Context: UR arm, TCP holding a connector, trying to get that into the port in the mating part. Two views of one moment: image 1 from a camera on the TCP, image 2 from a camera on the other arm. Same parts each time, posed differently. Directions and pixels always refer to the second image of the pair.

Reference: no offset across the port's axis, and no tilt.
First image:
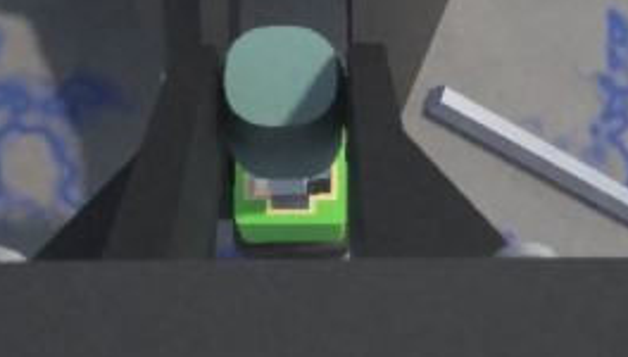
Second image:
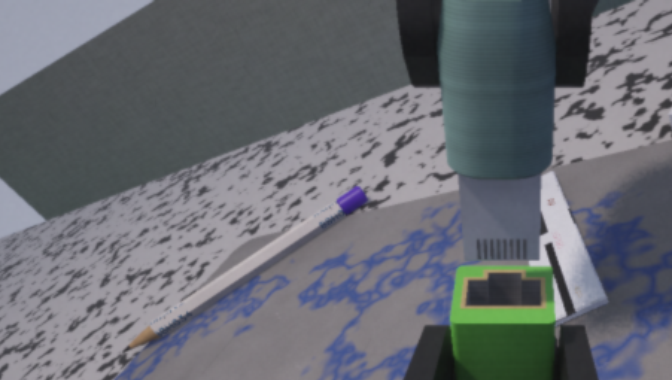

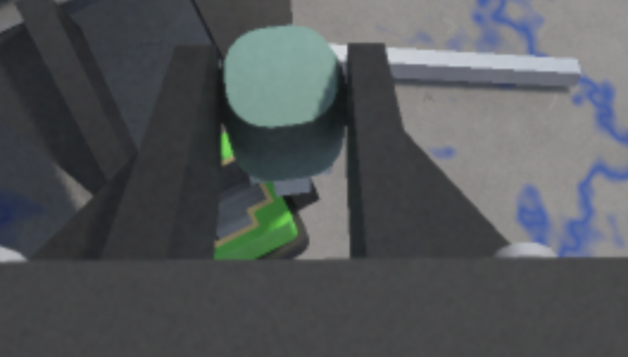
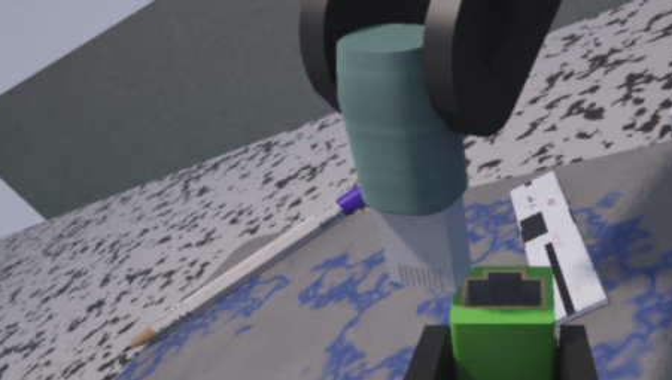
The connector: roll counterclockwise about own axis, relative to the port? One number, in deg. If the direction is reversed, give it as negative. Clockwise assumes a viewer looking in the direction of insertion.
-19
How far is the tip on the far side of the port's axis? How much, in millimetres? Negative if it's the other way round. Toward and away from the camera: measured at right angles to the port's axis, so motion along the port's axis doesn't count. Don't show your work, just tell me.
1.6
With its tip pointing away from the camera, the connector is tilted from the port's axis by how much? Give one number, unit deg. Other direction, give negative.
0
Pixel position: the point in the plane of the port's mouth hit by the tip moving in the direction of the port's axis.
(433,291)

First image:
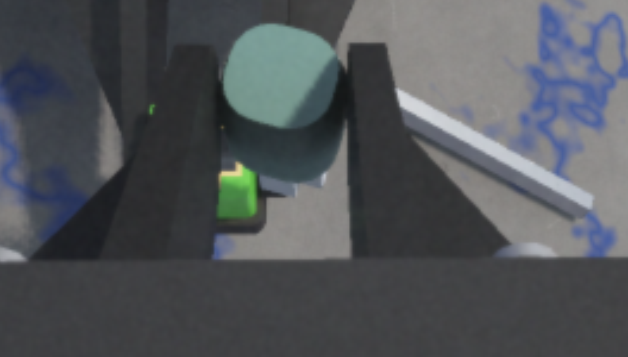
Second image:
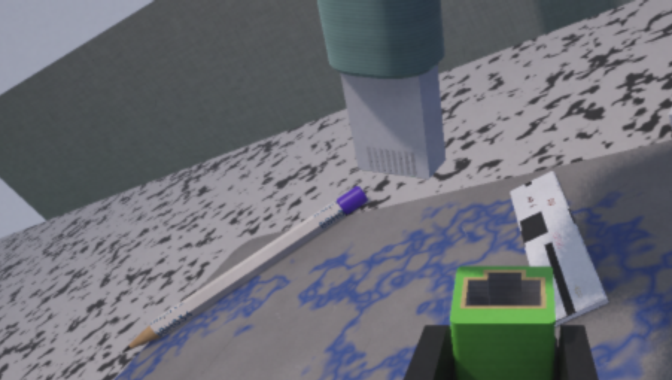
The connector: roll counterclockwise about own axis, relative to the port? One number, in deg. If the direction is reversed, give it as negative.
-16
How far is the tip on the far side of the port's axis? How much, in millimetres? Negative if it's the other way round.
8.1
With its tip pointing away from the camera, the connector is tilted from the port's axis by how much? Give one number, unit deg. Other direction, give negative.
0
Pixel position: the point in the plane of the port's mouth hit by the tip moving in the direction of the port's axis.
(417,271)
